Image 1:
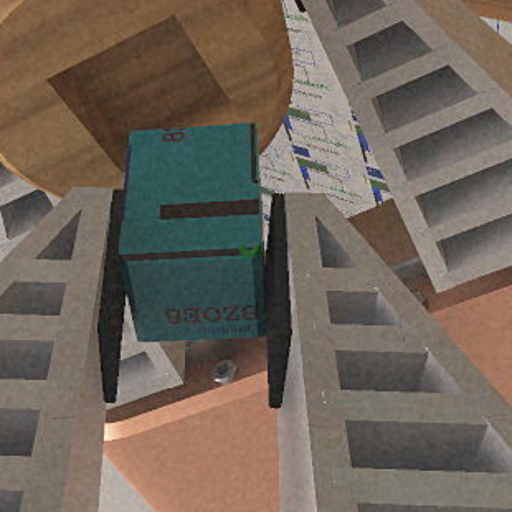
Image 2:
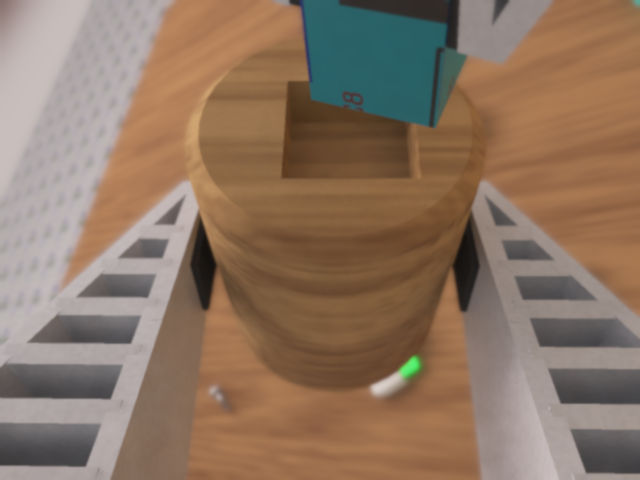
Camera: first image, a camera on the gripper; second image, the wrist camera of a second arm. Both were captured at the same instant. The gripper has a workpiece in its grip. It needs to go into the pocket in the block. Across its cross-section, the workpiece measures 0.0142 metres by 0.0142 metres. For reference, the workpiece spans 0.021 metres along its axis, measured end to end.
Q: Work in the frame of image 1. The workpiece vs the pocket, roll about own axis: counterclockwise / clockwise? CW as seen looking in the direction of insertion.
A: clockwise
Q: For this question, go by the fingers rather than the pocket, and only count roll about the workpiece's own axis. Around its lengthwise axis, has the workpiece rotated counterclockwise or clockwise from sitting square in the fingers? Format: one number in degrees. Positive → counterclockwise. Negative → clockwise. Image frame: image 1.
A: 6.8
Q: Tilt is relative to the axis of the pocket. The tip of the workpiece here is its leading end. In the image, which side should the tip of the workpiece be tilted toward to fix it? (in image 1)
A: Left
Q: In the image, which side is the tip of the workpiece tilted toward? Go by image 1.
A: Right
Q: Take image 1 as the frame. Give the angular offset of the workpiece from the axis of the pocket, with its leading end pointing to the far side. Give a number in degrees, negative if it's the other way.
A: 0.8
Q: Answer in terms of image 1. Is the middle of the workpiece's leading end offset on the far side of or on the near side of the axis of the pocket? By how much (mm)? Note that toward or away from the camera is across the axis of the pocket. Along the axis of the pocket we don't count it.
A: far side, 1.4 mm
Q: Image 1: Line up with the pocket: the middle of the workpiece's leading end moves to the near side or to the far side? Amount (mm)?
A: near side, 1.4 mm
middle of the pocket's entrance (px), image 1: (146,99)
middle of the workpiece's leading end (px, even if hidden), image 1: (199,169)
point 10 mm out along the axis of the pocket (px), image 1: (148,152)
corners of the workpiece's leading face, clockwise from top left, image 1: (139,131), (248,124), (254,204), (153,210)
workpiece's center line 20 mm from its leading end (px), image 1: (195,297)
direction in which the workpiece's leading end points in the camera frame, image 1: [0.04, -0.74, 0.67]
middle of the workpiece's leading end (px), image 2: (393,79)
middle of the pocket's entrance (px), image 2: (350,126)
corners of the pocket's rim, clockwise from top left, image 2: (287,81), (411,80), (421,178), (281,178)
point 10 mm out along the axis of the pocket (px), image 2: (352,68)
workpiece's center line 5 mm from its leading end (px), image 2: (394,41)
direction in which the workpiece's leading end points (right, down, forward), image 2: [0.08, 0.58, 0.81]
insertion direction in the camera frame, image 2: [0.02, 0.54, 0.84]
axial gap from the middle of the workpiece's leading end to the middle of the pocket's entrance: 11.9 mm
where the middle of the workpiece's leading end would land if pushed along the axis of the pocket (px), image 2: (385,148)
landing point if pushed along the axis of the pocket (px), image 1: (193,105)
